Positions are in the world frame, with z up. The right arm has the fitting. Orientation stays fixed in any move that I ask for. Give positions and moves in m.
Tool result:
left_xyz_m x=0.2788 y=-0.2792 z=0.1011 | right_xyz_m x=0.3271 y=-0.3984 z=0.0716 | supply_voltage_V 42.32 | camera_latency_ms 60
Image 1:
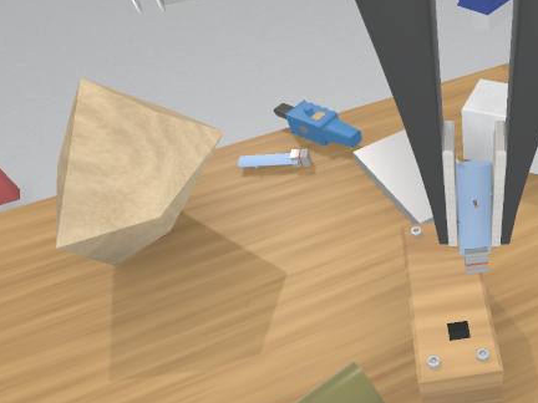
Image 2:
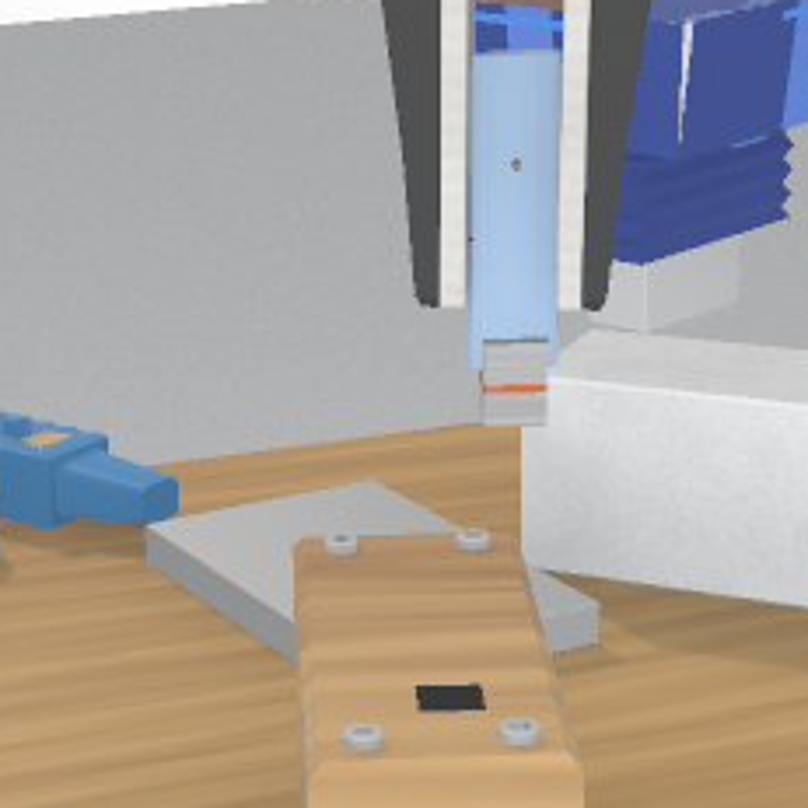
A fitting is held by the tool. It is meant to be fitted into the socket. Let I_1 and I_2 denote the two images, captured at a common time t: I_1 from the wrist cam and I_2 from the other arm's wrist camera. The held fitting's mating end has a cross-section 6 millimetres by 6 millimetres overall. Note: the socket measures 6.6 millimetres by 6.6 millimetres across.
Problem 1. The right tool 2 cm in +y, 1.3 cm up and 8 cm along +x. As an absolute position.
x=0.4071 y=-0.3784 z=0.0846
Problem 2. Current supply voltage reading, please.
42.32 V
